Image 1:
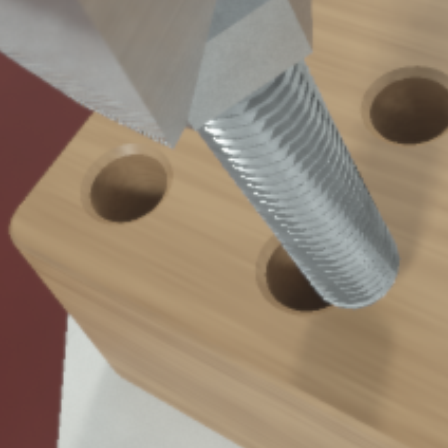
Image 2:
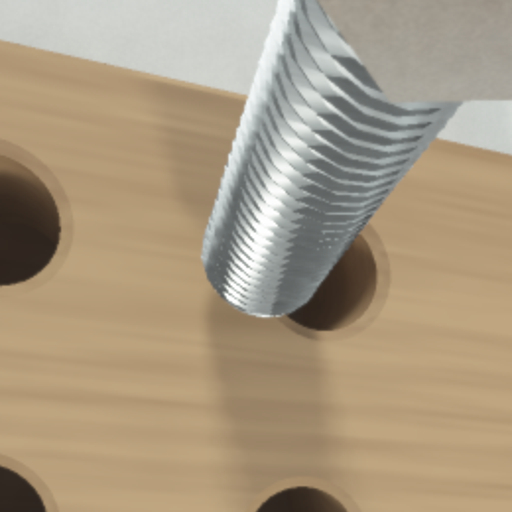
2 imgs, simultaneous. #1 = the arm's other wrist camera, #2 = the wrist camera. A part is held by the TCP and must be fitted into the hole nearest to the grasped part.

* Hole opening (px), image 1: x=308, y=266
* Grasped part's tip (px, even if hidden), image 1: x=354, y=265
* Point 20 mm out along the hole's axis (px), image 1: x=291, y=219
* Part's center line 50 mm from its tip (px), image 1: x=293, y=166
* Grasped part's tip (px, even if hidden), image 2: x=261, y=261
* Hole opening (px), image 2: x=324, y=271
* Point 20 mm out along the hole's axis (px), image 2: x=352, y=256
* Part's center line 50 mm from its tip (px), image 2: x=327, y=136
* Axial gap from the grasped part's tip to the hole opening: 8 mm
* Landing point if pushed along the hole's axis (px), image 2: x=253, y=267
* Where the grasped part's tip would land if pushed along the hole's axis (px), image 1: x=360, y=284

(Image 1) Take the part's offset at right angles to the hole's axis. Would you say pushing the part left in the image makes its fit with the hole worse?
No

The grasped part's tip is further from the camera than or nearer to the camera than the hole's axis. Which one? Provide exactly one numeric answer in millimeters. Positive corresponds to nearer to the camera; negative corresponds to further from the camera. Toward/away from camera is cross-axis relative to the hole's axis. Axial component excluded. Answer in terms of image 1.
8

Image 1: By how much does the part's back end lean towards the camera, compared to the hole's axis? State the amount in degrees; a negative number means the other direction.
7

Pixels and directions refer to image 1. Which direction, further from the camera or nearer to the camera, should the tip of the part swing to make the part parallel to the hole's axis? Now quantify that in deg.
Nearer, 7°

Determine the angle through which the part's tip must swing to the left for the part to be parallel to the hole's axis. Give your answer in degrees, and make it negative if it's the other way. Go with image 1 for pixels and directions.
6

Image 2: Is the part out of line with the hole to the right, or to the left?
left

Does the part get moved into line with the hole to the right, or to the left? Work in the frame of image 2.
right
